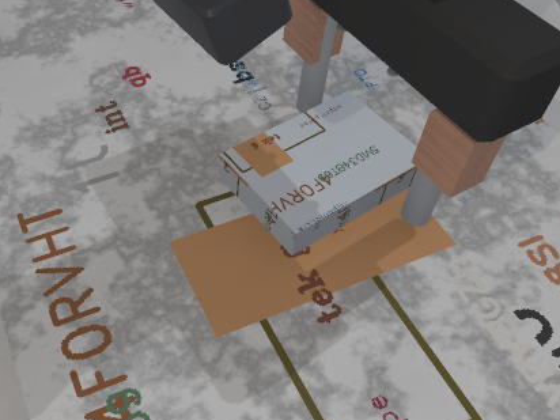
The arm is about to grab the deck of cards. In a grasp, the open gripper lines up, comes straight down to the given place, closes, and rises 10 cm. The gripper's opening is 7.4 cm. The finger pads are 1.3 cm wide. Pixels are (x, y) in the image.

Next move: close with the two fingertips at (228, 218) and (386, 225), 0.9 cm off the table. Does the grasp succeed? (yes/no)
no
